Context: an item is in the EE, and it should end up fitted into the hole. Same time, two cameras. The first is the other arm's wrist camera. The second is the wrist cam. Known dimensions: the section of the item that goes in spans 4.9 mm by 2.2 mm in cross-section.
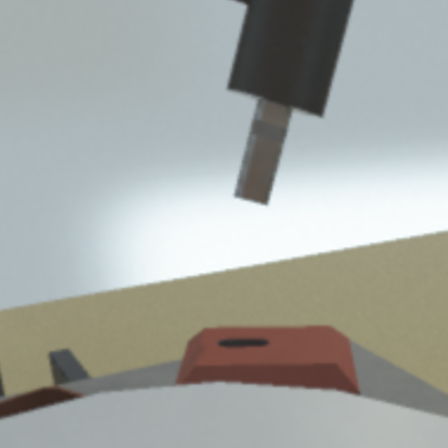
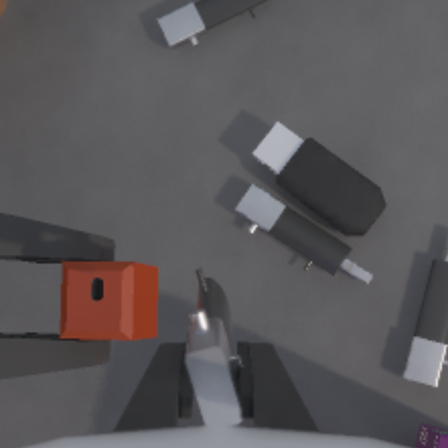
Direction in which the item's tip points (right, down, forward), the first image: [-0.26, 0.94, 0.19]
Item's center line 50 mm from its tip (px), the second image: x=214, y=364
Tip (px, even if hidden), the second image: x=214, y=291
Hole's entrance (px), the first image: x=243, y=342
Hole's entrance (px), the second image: x=97, y=289
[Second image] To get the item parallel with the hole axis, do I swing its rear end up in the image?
Yes
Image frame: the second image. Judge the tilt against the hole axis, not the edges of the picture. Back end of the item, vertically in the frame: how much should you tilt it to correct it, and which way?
16°, up
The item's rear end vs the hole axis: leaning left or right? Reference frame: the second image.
Right
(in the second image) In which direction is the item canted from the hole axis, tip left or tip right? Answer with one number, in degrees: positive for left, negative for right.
+8
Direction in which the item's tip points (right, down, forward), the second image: [0.00, -0.23, 0.97]
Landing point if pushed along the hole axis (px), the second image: x=221, y=292
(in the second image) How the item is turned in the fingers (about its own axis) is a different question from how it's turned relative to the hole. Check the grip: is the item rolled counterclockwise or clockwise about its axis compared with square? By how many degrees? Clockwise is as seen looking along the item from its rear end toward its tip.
Counterclockwise, 16°
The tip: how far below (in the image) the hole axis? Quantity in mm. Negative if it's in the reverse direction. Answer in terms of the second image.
+0.8
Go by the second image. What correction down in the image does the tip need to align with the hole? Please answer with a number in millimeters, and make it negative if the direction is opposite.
-0.8
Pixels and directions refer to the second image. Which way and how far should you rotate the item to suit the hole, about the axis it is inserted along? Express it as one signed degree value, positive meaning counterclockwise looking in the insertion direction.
-16°
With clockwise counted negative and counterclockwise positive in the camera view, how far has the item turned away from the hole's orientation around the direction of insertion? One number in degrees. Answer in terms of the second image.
+16°
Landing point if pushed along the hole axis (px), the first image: x=252, y=276
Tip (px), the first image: x=250, y=201
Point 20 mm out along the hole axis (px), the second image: x=72, y=287
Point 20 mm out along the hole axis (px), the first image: x=236, y=157
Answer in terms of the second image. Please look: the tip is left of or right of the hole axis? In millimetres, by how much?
Right, 30.3 mm
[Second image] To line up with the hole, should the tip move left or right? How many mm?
Left, 30.3 mm
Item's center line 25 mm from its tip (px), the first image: x=298, y=12
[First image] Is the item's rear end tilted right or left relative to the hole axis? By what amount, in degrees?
Right, 16°
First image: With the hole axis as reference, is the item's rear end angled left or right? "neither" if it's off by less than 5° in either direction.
Right
